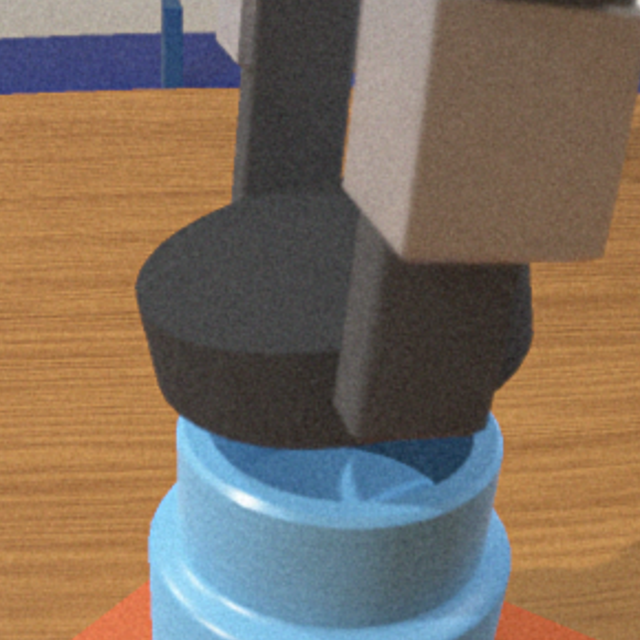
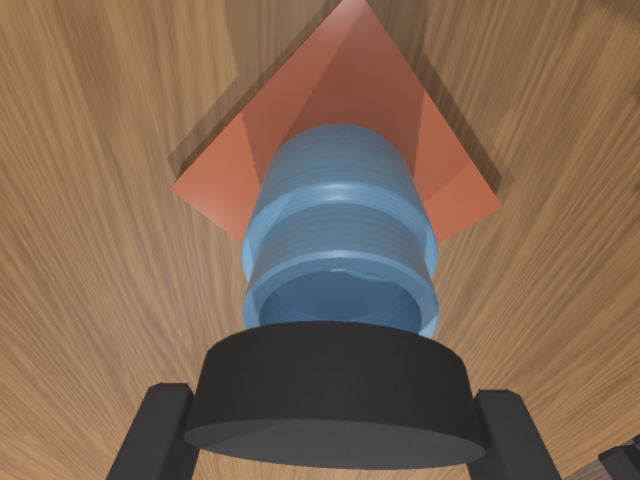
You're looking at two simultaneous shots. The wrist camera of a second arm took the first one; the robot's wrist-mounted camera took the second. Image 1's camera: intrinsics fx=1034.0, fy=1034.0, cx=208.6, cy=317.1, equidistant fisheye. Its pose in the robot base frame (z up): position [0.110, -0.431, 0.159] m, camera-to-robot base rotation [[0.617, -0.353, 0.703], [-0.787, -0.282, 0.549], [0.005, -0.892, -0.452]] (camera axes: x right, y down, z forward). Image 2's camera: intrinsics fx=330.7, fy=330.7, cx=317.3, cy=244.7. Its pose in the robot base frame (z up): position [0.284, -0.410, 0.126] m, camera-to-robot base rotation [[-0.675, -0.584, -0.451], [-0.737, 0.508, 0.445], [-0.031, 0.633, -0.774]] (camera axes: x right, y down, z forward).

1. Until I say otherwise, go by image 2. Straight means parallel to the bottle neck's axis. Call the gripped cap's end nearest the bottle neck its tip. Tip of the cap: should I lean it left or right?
Left.
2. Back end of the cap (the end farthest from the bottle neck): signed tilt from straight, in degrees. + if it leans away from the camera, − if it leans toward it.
11°
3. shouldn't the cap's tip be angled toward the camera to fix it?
no
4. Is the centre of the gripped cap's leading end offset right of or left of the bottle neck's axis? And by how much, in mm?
Left, 1.9 mm
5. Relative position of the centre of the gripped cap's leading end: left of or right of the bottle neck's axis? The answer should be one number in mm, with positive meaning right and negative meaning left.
-1.9
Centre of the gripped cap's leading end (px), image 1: x=343, y=337
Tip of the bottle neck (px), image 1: x=341, y=421
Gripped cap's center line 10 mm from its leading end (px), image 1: x=334, y=278
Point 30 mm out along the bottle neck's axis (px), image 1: x=355, y=242
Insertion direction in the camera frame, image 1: [0.00, 0.89, 0.45]
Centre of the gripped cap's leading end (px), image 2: x=332, y=377
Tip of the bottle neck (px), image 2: x=339, y=327
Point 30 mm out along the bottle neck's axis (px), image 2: x=342, y=457
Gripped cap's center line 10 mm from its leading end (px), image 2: x=331, y=426
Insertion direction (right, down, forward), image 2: [0.03, -0.63, 0.77]
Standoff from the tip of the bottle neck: 13.7 mm
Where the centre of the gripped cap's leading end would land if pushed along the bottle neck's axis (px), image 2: x=332, y=328
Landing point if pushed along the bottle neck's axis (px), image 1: x=337, y=414
